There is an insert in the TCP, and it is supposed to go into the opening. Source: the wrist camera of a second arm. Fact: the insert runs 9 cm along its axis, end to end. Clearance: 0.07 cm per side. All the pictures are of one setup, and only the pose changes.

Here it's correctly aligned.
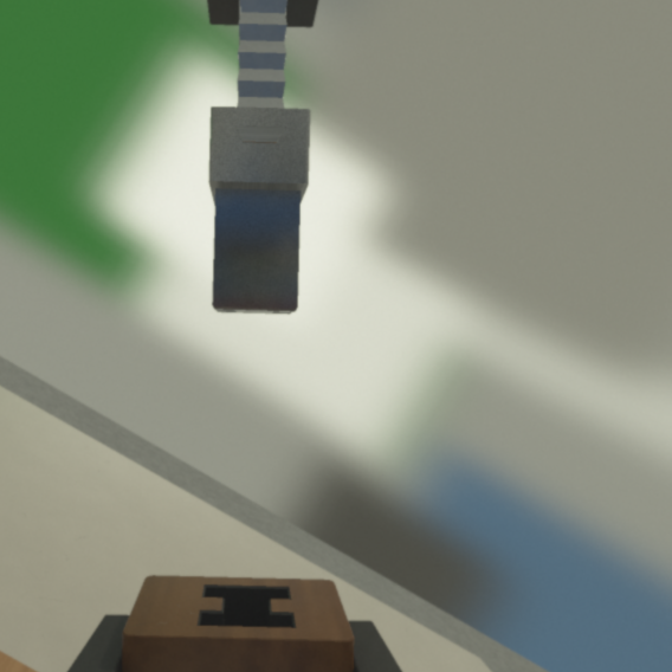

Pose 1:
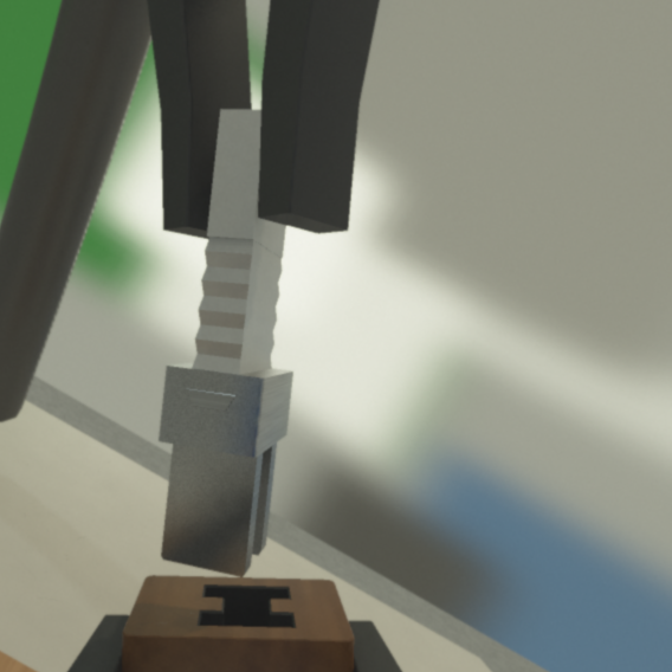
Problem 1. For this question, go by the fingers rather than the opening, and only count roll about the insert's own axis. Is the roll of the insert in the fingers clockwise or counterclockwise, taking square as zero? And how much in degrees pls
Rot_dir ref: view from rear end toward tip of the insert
24° counterclockwise
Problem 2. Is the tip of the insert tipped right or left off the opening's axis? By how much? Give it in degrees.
5° left
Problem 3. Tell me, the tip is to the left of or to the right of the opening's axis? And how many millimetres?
7 mm left
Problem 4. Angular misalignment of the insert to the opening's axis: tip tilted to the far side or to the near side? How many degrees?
1° to the far side
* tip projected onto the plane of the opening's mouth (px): (214, 611)

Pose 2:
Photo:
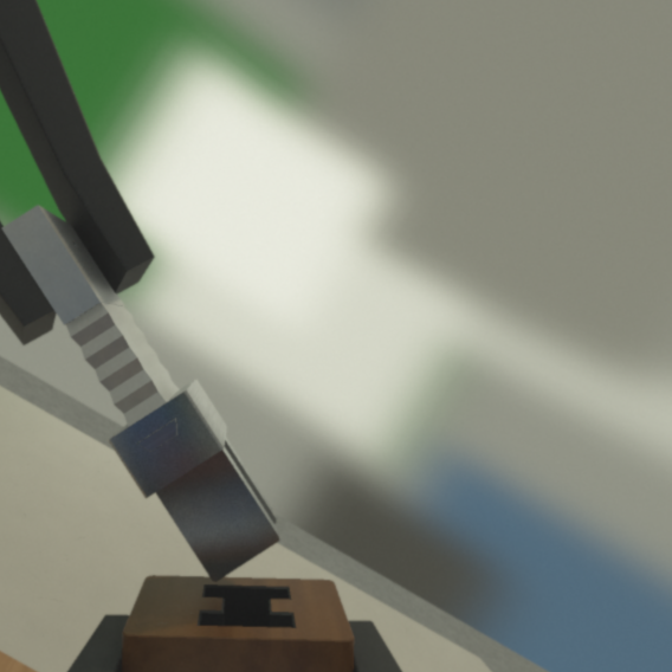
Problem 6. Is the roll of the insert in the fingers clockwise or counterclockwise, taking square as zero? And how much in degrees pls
24° clockwise
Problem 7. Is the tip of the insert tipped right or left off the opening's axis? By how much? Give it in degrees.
34° right
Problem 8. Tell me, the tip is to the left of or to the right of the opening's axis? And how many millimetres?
0 mm
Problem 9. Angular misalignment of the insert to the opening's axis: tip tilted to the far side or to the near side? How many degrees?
1° to the far side
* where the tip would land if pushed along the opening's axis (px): (246, 584)

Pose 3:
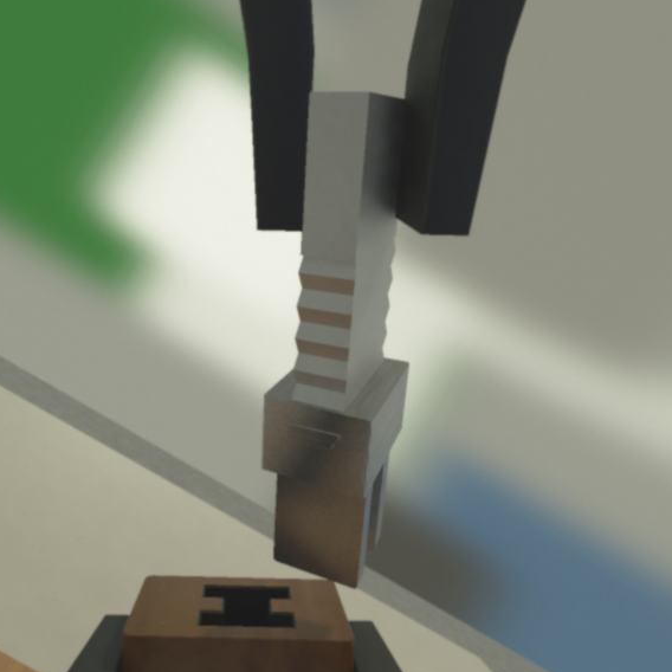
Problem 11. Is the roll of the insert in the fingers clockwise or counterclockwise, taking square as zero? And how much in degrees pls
26° clockwise
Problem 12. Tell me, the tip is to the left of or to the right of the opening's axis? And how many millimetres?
17 mm right
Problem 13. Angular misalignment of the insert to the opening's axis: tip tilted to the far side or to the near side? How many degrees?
20° to the far side
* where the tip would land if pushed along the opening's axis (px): (326, 615)

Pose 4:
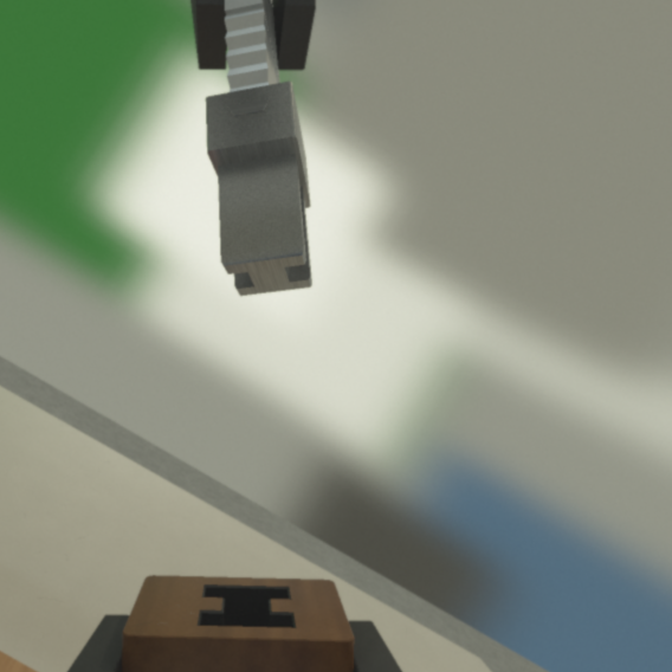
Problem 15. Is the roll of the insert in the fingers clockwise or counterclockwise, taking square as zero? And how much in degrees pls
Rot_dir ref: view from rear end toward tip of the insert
14° clockwise
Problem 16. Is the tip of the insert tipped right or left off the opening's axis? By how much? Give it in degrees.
4° right
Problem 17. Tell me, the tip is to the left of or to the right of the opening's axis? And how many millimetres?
3 mm right
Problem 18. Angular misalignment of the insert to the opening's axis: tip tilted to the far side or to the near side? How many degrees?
20° to the near side
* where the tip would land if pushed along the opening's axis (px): (260, 602)

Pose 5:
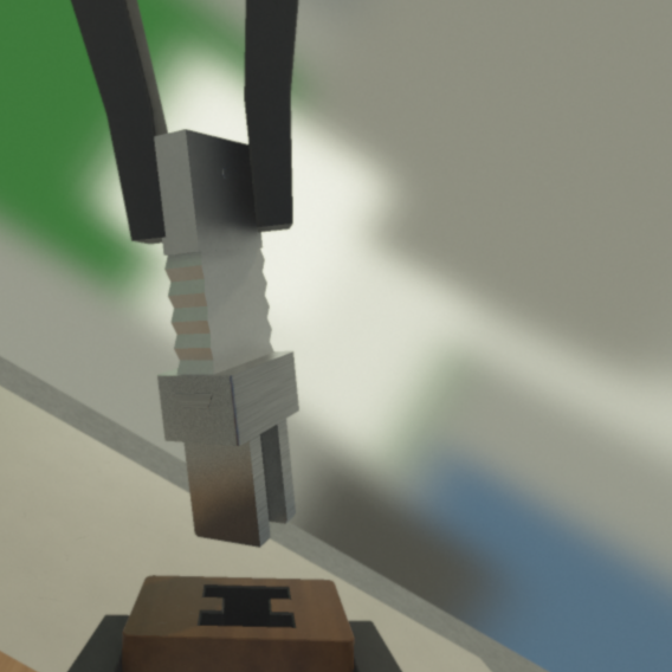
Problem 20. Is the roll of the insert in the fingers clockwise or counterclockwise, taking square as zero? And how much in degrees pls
29° clockwise
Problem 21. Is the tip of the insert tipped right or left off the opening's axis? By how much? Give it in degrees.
7° right
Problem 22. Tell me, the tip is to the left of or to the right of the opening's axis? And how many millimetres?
0 mm
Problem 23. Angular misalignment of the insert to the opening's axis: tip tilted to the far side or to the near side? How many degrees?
7° to the far side
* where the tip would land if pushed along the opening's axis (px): (245, 582)

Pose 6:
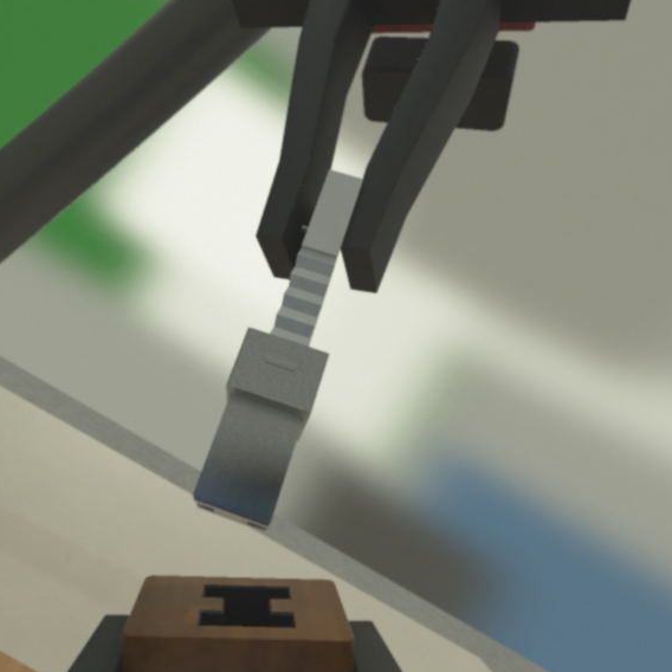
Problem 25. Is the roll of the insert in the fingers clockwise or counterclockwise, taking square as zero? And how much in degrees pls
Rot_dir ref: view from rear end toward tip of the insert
18° counterclockwise
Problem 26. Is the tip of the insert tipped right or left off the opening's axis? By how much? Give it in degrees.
18° left
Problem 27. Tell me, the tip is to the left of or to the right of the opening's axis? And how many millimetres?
4 mm left
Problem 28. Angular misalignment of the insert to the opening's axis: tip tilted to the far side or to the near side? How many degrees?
22° to the near side
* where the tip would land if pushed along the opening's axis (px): (228, 594)
